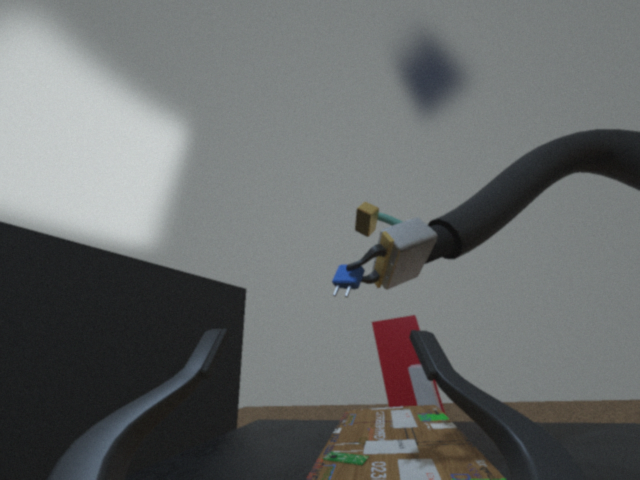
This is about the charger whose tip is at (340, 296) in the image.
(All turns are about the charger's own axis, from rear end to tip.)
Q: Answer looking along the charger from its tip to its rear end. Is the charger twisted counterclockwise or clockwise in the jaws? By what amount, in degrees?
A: Counterclockwise, 32 deg
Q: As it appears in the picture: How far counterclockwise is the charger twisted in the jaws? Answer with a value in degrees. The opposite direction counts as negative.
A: 32
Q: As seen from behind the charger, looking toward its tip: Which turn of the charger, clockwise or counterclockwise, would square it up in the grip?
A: Counterclockwise
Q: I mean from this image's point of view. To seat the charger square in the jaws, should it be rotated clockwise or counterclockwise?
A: Clockwise
